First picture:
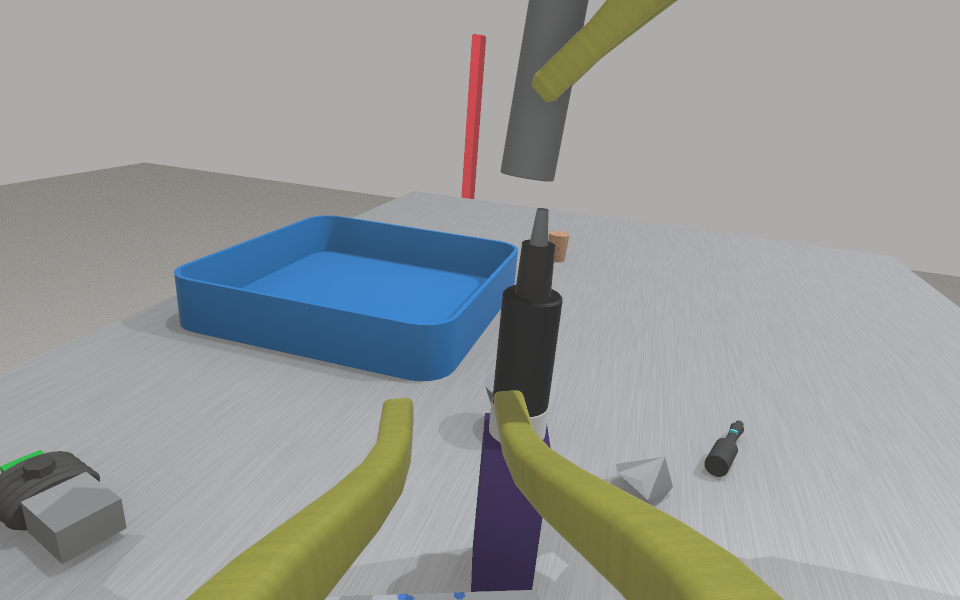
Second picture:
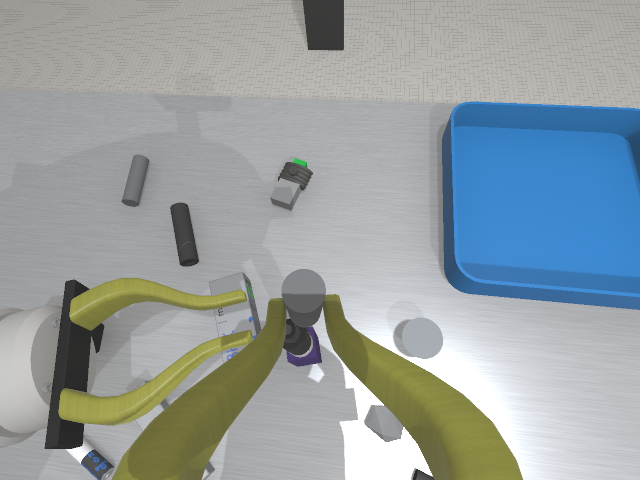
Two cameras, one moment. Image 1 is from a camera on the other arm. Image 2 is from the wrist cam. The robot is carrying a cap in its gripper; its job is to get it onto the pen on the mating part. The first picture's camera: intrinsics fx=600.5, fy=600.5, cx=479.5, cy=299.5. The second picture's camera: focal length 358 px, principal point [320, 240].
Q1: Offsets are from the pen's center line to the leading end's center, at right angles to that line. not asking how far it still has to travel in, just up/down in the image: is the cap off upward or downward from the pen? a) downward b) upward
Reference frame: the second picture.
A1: b
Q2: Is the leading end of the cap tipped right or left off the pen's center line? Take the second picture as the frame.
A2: Left
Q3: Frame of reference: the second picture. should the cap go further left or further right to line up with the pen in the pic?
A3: further left
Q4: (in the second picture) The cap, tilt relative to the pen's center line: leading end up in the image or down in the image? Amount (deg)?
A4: 3.8° up
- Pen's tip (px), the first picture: [542, 209]
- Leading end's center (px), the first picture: [526, 176]
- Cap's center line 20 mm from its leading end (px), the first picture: [541, 95]
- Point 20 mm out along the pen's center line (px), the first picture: [552, 124]
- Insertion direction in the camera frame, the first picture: [-0.08, 0.93, 0.36]
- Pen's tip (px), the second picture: [283, 326]
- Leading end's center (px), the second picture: [304, 311]
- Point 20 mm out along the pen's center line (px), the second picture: [275, 318]
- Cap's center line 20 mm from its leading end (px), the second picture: [304, 304]
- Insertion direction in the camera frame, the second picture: [0.06, 0.39, 0.92]
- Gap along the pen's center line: 6 mm
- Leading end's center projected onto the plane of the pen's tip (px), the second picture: [306, 313]
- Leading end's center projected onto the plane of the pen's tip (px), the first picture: [524, 198]
